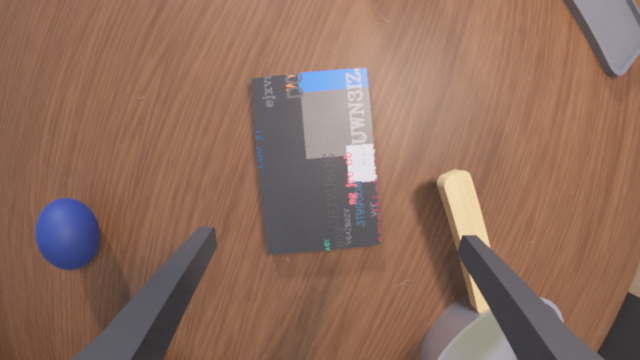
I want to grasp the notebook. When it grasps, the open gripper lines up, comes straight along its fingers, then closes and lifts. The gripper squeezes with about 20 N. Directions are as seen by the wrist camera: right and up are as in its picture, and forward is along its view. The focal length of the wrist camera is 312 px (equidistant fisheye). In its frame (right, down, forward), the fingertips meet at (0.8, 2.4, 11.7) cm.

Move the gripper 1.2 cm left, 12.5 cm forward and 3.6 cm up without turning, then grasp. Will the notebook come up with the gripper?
Yes

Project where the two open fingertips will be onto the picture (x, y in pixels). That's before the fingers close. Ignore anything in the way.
(252, 162) and (377, 167)

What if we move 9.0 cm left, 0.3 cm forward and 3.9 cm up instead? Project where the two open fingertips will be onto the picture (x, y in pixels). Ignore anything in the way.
(61, 147) and (237, 147)

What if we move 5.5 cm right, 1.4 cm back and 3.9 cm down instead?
(359, 347) and (563, 320)
